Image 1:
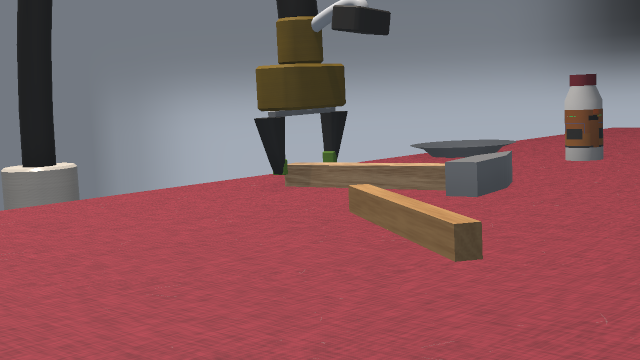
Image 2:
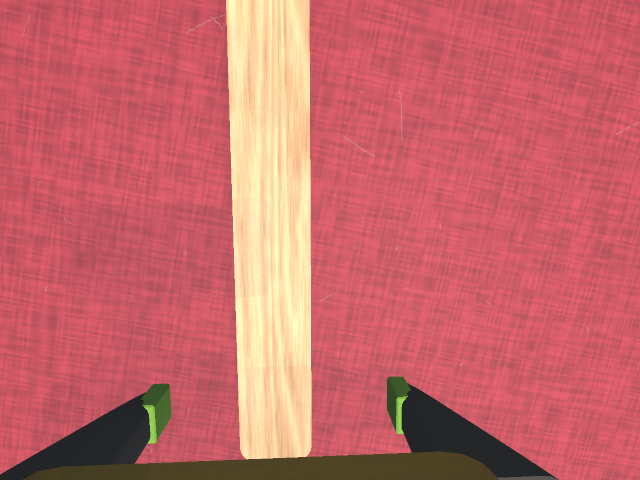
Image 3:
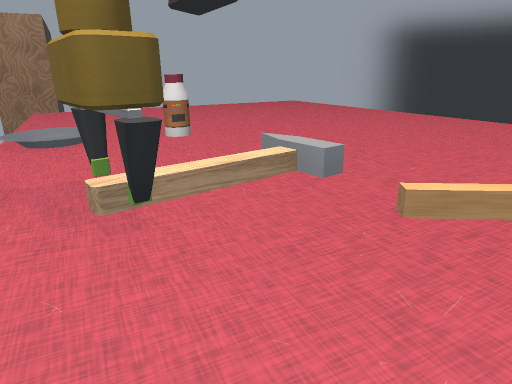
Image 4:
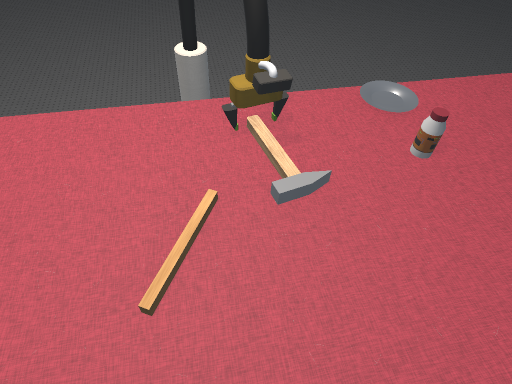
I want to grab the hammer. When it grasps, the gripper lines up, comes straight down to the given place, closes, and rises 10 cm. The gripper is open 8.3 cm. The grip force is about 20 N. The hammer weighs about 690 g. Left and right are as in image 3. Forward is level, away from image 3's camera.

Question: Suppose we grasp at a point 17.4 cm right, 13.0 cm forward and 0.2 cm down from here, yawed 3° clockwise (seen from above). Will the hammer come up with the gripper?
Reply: No
